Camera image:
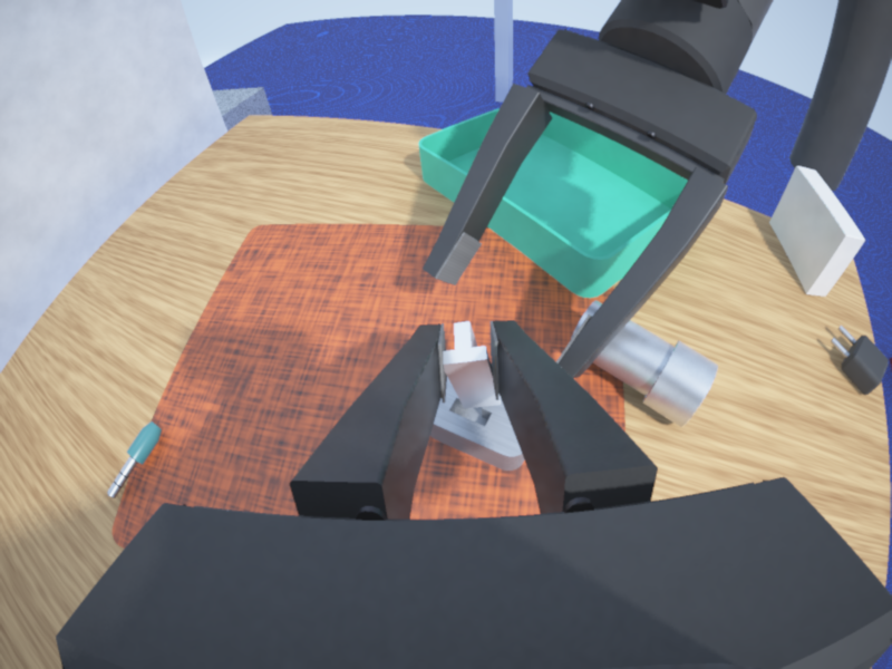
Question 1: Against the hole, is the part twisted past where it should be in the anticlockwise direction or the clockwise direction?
anticlockwise

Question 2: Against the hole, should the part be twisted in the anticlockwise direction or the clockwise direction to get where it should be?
clockwise

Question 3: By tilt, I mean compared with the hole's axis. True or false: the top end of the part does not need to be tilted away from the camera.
False

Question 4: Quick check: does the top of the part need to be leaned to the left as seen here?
No.

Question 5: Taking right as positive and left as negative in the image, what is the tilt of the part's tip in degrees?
8°

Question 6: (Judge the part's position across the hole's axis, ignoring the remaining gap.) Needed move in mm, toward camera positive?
1.8 mm

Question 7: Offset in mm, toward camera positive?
-1.8 mm

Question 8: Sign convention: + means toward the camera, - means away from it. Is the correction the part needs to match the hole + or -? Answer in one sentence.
The correction is +.

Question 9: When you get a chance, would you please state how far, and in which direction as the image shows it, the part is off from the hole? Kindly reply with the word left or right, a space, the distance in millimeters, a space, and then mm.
right 2.8 mm

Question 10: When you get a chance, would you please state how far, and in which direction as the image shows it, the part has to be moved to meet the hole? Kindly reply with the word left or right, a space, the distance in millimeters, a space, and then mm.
left 2.8 mm

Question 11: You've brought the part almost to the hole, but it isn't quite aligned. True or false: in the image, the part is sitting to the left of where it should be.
False
